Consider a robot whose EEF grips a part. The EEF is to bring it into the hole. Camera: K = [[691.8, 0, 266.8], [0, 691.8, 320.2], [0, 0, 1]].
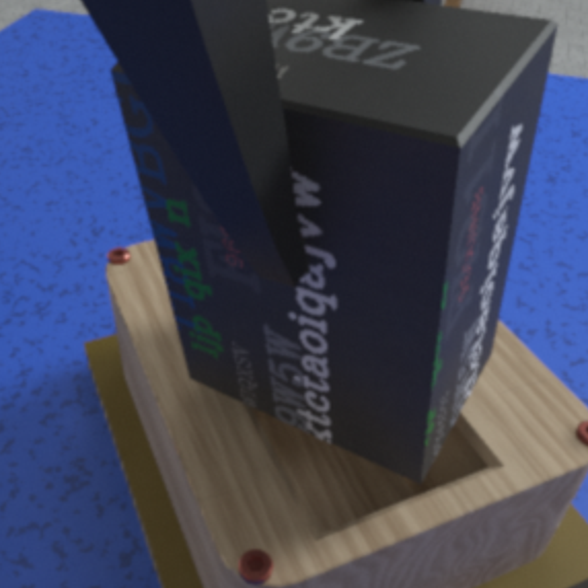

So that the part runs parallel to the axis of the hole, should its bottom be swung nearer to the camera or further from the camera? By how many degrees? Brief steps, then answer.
Bottom at (339, 368)
50 mm back along its center line: (334, 189)
If it were straight, that would be at (360, 183)
The difference has a component of 6.9 px nearer to the camera
At about 2.88 px/mm, that's 6.9 / 2.88 = 2.4 mm
Its back end leans asin(2.4 / 50) = 3° that way, so its bottom points further from the camera
=> Nearer, 3°
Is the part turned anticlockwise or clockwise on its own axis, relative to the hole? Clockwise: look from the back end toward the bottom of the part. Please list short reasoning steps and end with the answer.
Across its bottom, its midline runs from (240, 329) to (454, 415)
Matched to the hole, that would run from (289, 297) to (402, 460)
So it's rolled about 34° anticlockwise
=> Anticlockwise
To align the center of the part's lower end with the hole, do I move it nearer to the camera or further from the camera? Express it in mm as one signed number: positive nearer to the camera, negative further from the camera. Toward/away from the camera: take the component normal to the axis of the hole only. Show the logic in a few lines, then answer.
Bottom at (339, 368), hole at (342, 393)
Gap along the axis ≈ 6.0 mm
Pushed straight in, it lands at (337, 386)
Its miss has a component of 6.8 px further from the camera
Scale that way ≈ 3.11 px/mm
Offset = 6.8 / 3.11 = 2.2 mm
=> +2.2
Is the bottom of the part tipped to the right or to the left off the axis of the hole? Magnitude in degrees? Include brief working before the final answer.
Bottom at (339, 368)
50 mm back along its center line: (334, 189)
If it were straight, that would be at (360, 183)
The difference has a component of 25.3 px to the left
At about 5.43 px/mm, that's 25.3 / 5.43 = 4.7 mm
Its back end leans asin(4.7 / 50) = 5° that way, so its bottom points to the right
=> Right, 5°
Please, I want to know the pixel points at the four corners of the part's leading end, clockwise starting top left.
(280, 284), (486, 357), (418, 481), (195, 379)
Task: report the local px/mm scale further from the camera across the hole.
3.1
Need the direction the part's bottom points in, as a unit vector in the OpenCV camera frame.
[0.09, 0.71, 0.70]
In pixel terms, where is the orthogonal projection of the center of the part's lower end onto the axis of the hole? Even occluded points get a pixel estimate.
(344, 376)
